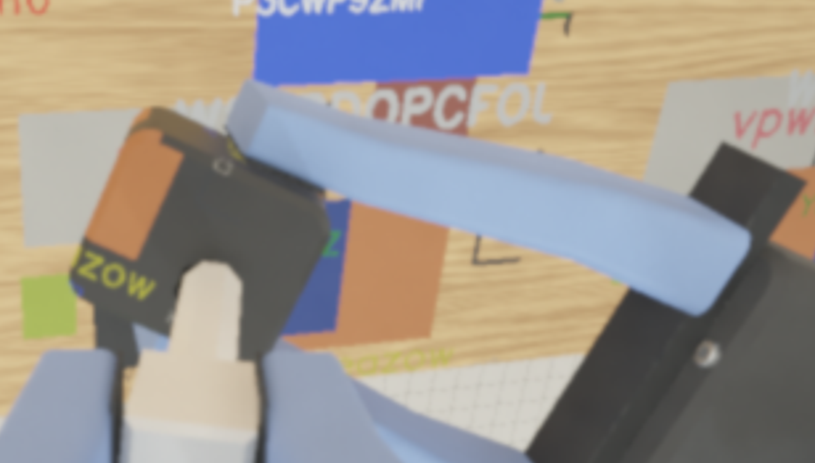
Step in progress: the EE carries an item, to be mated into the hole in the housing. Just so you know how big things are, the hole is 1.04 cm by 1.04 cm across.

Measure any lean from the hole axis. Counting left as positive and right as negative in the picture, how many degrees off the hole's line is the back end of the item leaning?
2°
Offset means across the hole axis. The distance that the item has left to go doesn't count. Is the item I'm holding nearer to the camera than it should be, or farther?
It's nearer than it should be.
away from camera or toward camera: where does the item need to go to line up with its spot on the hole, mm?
away from camera, 1.4 mm
